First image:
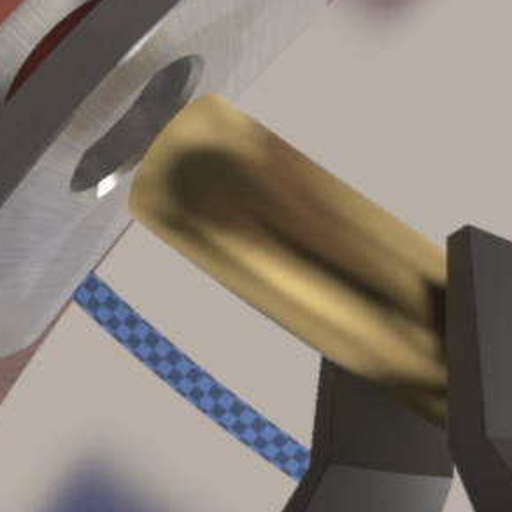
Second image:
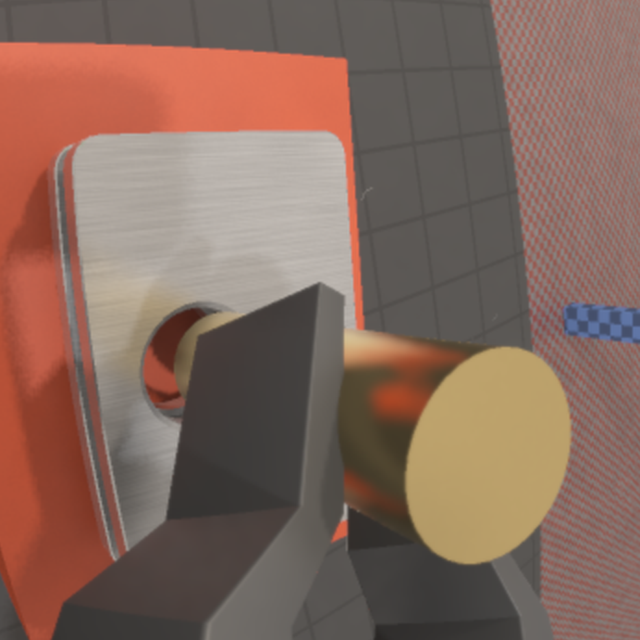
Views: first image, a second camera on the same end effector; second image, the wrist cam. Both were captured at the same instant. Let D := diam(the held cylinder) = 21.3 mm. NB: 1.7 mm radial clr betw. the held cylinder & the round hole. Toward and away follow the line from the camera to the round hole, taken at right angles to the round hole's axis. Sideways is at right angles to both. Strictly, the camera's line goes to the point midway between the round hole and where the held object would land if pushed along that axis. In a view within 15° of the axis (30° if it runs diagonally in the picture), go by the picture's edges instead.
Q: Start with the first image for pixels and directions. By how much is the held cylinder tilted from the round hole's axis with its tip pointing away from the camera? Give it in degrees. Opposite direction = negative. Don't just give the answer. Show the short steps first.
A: If it were straight, the held cylinder would be seen about 79° from end-on
It's seen about 70° from end-on
Its tail end leans 79 - 70 = 9° nearer to the camera, so its tip points further from the camera
=> 9
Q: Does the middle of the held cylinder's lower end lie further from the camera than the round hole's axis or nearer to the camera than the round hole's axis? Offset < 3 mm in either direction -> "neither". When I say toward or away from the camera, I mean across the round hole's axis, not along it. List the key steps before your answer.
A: The first image: tip at [177, 157], round hole at [137, 131]
The second image: tip at [226, 366], round hole at [202, 368]
Let g be the gap along the axis, d the offset away from the first image's camera, and s the offset downward in the first image
s ≈ -1.2 mm
In the first image it looks 6.7 mm out along the axis: 0.96 g + 0.27 d = 6.7
In the second image it looks 4.2 mm out along the axis: 0.49 g + 0.73 d + 0.48 s = 4.2
Solving: g = 6.3 mm, d = 2.3 mm
=> neither
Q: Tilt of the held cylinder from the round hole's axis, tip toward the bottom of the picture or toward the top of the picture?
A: down
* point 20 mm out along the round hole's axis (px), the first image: [242, 227]
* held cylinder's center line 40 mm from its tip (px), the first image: [412, 321]
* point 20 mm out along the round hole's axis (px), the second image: [254, 390]
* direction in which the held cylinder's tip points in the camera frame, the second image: [-0.50, 0.07, 0.86]
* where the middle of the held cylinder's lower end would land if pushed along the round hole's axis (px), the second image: [211, 360]
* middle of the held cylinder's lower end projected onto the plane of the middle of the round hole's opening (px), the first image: [146, 127]
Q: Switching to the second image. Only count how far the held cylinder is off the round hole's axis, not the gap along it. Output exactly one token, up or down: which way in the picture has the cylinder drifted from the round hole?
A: up
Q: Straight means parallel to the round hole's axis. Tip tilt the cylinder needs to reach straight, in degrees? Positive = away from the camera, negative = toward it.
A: -10°
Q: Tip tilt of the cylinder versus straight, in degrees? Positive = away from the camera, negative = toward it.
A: +10°
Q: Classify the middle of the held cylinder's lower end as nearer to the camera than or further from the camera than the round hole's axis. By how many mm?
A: further, 1.2 mm
